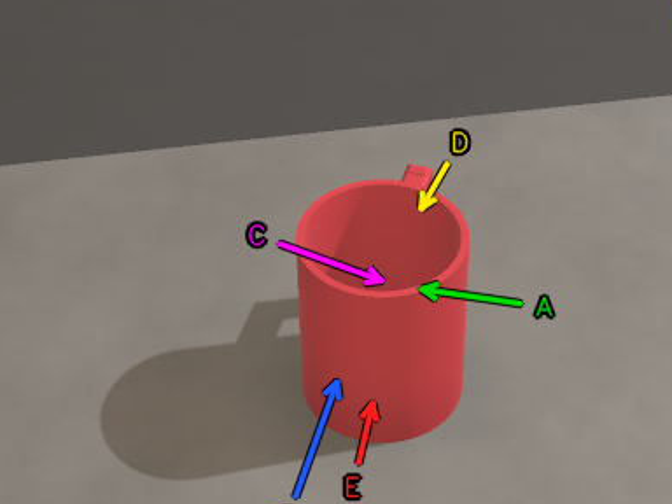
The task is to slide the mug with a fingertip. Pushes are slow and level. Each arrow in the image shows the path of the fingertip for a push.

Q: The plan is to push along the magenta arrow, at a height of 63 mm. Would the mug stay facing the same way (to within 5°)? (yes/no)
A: no
